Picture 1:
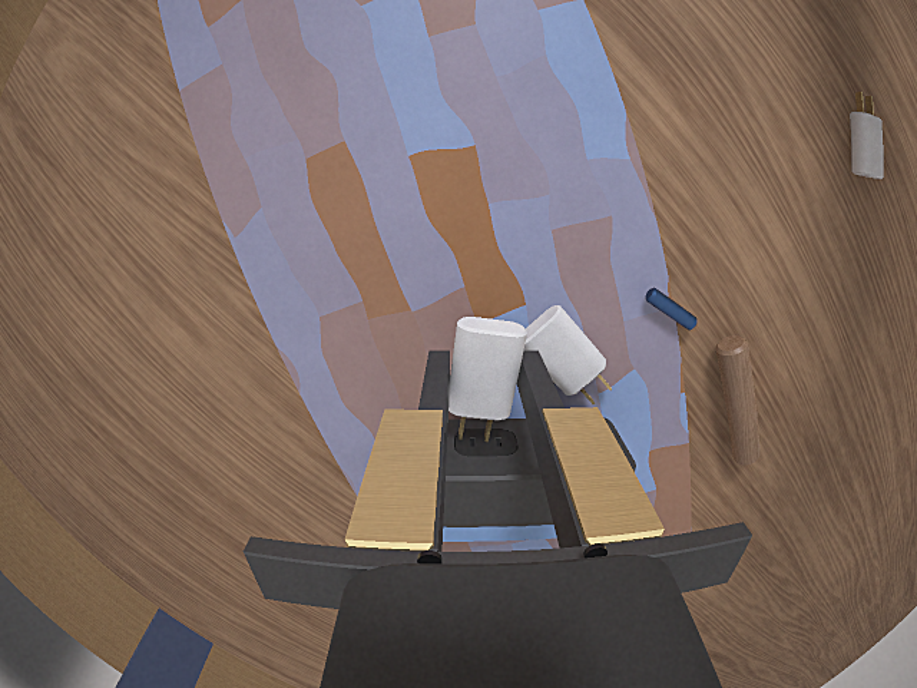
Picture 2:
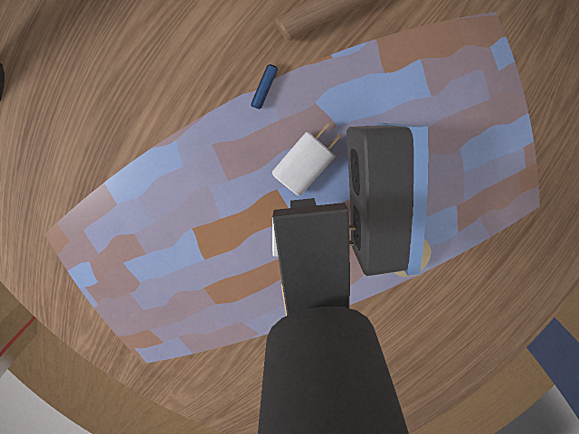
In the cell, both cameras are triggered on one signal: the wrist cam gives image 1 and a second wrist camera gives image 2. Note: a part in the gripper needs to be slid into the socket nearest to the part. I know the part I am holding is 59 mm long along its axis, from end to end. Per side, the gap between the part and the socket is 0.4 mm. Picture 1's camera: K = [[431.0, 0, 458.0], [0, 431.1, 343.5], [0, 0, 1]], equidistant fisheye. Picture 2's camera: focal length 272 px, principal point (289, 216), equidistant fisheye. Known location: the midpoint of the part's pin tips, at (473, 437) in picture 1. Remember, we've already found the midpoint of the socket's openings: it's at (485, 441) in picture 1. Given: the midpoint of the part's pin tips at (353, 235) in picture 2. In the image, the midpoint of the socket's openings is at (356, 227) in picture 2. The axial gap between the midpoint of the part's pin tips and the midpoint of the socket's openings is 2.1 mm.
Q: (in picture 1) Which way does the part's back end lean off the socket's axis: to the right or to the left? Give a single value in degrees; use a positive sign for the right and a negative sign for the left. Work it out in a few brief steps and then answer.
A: Tip at (473, 437)
50 mm back along its center line: (489, 344)
If it were straight, that would be at (474, 340)
The difference has a component of 15.2 px to the right
At about 2.29 px/mm, that's 15.2 / 2.29 = 6.6 mm
Its back end leans asin(6.6 / 50) = 8° that way, so its tip points to the left
So: 8
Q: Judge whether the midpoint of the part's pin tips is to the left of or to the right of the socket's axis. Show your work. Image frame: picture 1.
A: Tip at (473, 437), socket at (485, 441)
Gap along the axis ≈ 2.1 mm
Pushed straight in, it lands at (473, 440)
Its miss has a component of 12.6 px to the left
Scale that way ≈ 2.04 px/mm
Offset = 12.6 / 2.04 = 6.2 mm
So: Left
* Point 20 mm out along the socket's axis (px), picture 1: (486, 406)
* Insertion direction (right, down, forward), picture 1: [0.00, 0.94, 0.35]
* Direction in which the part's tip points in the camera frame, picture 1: [-0.13, 0.91, 0.40]
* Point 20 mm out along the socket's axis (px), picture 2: (329, 230)
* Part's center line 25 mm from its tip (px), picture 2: (320, 235)
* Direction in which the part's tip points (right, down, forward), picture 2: [1.00, 0.00, 0.06]
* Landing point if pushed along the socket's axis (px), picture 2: (356, 234)
